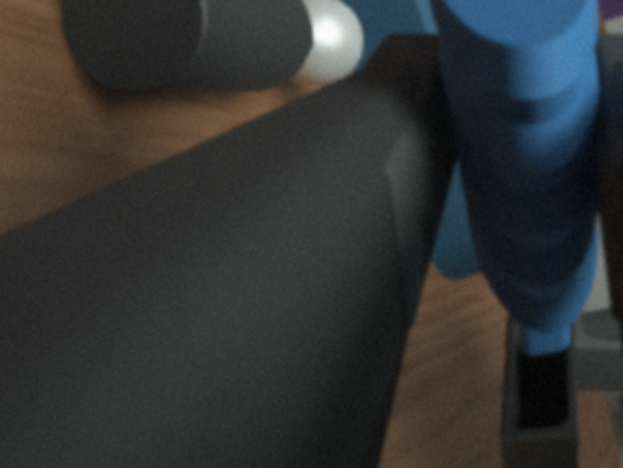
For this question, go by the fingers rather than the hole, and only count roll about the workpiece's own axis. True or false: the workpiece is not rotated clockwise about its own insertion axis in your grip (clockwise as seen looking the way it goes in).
True
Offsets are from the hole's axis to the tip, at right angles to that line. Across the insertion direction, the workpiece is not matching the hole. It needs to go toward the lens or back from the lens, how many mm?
Toward the lens, 5 mm.
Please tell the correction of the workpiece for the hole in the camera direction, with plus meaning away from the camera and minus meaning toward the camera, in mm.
-5 mm
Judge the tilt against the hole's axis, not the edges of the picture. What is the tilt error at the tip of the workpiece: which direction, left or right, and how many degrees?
Right, 2°
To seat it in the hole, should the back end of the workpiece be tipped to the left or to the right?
right
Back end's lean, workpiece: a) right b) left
b
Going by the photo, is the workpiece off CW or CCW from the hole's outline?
It's off 8° CCW.
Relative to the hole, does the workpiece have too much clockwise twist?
No.
